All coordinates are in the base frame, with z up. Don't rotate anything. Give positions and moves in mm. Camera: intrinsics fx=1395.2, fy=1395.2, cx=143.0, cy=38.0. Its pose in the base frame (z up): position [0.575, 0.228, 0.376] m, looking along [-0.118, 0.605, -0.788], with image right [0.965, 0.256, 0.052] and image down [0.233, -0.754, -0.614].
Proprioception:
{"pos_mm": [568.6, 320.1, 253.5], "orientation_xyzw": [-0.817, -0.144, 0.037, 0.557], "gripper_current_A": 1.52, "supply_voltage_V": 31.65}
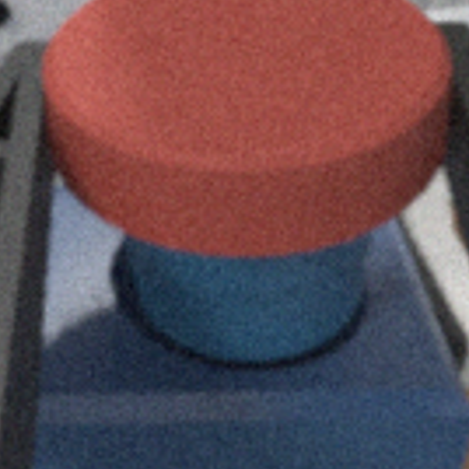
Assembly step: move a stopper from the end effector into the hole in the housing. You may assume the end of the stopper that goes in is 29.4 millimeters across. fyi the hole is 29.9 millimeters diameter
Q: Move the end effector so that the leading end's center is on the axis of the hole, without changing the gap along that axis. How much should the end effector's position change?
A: [-1.4, 2.0, -0.9]
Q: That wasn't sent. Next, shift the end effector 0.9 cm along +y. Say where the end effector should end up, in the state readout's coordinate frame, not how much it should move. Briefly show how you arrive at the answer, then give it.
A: Now at [568.6, 320.1, 253.5]
Move by [0.0, 9.0, 0.0]
x: 568.6 + 0.0 = 568.6
y: 320.1 + 9.0 = 329.1
z: 253.5 + 0.0 = 253.5
Answer: [568.6, 329.1, 253.5]
